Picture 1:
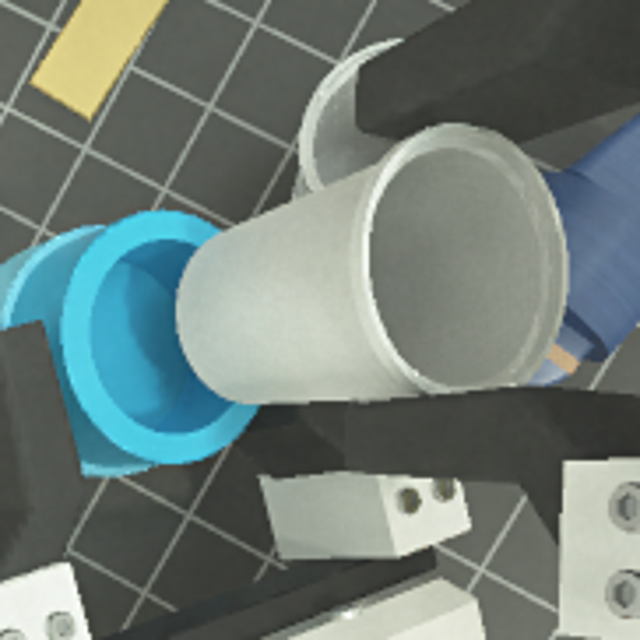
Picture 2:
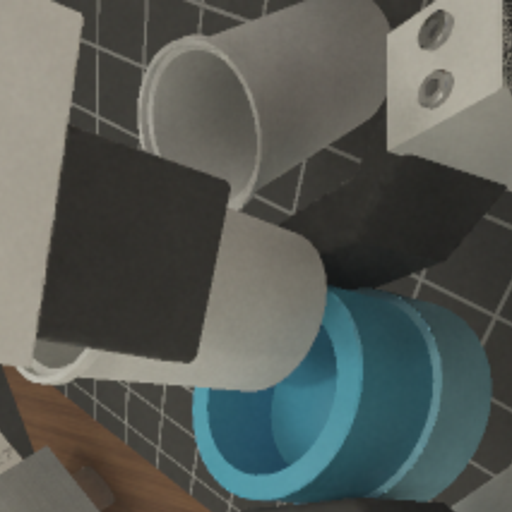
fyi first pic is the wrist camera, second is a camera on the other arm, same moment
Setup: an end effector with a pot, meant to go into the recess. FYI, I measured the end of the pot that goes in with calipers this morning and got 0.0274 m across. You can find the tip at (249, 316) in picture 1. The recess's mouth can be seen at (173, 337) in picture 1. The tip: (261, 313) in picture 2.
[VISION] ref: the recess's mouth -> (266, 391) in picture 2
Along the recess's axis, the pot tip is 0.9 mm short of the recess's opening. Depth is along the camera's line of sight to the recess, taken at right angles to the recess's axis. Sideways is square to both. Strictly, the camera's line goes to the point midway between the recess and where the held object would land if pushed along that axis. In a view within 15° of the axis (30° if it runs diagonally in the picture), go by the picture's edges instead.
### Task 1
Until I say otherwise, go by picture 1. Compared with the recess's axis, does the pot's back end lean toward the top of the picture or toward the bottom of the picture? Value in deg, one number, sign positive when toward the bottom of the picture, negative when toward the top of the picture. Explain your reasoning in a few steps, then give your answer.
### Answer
Tip at (249, 316)
30 mm back along its center line: (389, 283)
If it were straight, that would be at (389, 283)
The difference has a component of 0.0 px toward the bottom of the picture
At about 7.56 px/mm, that's 0.0 / 7.56 = 0.0 mm
Its back end leans asin(0.0 / 30) = 0° that way
So: 0
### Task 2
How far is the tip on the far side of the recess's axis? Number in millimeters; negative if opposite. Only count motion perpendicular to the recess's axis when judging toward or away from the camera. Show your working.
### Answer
Picture 1: tip at (249, 316), recess at (173, 337)
Picture 2: tip at (261, 313), recess at (266, 391)
Let g be the gap along the axis, d the offset away from picture 1's camera, and s the offset downward in picture 1
s ≈ -0.5 mm
In picture 1 it looks 12.0 mm out along the axis: 0.57 g + 0.82 d = 12.0
In picture 2 it looks -13.3 mm across the axis (down is positive): -0.96 d - 0.28 s = -13.3
Solving: g = 0.9 mm, d = 14.0 mm
So: 14.0
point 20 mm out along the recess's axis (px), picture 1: (256, 318)
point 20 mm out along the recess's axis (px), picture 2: (180, 378)
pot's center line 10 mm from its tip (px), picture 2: (220, 303)
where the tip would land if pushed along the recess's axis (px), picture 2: (265, 313)
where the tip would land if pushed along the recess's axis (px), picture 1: (245, 317)
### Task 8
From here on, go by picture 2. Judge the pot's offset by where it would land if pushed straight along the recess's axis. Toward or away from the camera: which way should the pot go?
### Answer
Toward the camera
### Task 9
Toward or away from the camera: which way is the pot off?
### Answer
Away from the camera
